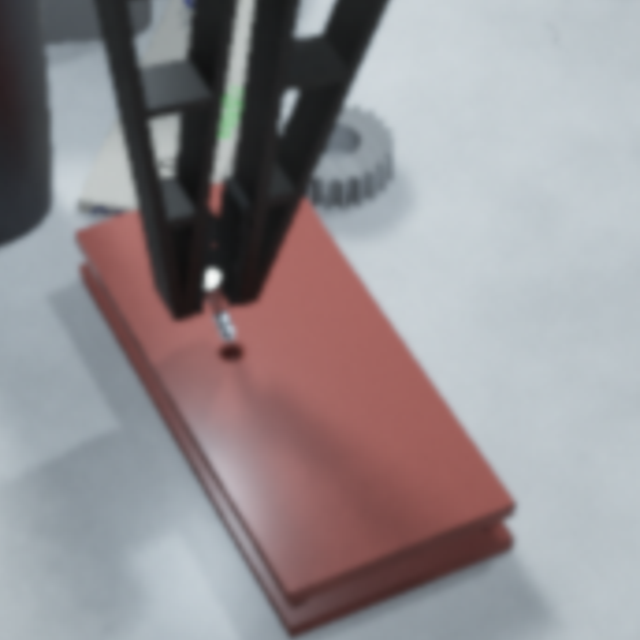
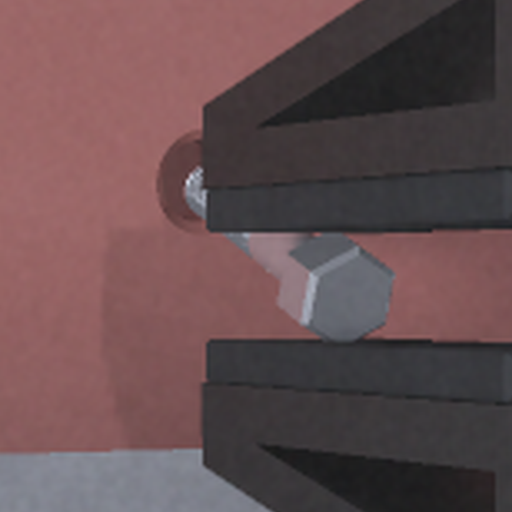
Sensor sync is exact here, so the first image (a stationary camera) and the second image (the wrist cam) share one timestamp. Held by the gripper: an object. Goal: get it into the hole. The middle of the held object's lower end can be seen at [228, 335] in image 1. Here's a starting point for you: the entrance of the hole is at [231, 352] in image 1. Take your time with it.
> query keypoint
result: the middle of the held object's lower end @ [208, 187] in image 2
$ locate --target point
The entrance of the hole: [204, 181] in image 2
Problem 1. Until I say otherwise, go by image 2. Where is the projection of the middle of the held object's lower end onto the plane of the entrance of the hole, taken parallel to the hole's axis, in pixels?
[181, 180]

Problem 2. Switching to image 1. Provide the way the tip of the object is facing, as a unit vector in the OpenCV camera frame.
[0.19, 0.67, 0.72]

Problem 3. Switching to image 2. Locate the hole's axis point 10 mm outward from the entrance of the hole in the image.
[292, 204]

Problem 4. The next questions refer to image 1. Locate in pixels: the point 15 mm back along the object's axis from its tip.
[209, 286]

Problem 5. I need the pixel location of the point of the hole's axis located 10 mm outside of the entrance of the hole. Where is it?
[229, 316]

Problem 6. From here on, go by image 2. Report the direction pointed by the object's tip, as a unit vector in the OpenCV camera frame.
[-0.36, -0.35, 0.86]

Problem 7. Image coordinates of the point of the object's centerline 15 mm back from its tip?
[332, 285]

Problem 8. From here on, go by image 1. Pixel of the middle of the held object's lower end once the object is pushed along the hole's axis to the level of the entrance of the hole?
[228, 347]

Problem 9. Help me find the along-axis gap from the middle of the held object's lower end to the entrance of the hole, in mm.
3 mm

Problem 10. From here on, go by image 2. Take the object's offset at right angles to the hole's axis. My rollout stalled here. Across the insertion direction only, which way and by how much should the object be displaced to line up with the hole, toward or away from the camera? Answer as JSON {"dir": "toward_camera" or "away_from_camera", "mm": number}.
{"dir": "away_from_camera", "mm": 1}

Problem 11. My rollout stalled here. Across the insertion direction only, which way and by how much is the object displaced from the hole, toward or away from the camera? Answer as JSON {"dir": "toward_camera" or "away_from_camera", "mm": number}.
{"dir": "toward_camera", "mm": 1}

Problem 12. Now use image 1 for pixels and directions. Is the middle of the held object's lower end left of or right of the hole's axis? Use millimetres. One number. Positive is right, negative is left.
-1
